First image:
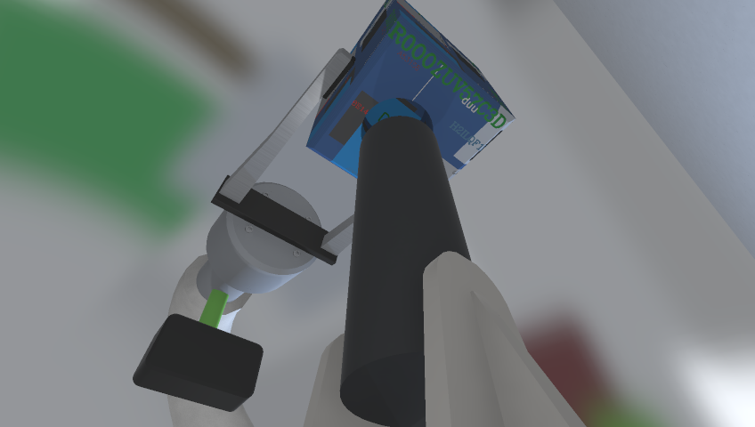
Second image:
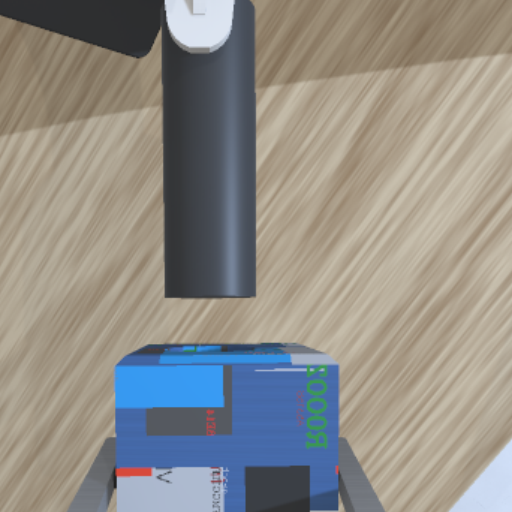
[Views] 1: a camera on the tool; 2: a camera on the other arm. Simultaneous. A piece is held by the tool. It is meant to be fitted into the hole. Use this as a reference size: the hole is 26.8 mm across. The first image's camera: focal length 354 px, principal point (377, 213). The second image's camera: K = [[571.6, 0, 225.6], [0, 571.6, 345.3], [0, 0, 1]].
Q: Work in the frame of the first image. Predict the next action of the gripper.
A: It's lined up and straight, so slide it straight in.
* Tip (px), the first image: (398, 153)
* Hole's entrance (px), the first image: (396, 133)
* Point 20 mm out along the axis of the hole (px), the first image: (399, 160)
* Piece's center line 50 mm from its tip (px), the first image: (409, 261)
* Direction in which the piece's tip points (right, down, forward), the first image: [0.00, -0.62, 0.78]
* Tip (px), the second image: (210, 297)
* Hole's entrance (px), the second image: (211, 348)
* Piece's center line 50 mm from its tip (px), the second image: (209, 121)
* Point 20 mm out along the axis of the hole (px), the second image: (210, 279)
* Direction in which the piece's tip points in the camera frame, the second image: [0.01, 1.00, 0.06]
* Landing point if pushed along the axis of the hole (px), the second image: (211, 348)
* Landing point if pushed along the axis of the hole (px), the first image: (396, 133)
